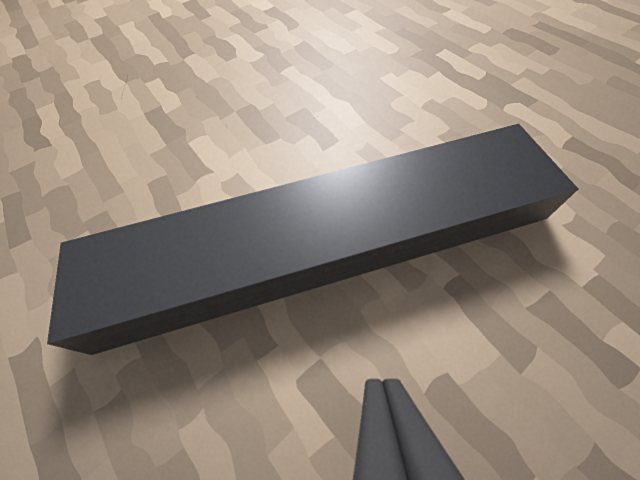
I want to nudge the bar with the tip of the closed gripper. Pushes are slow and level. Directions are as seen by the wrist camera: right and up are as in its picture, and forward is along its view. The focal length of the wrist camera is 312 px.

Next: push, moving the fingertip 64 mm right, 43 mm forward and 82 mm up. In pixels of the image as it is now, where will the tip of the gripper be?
(506, 161)

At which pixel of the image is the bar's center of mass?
(322, 229)

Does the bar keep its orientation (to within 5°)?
No
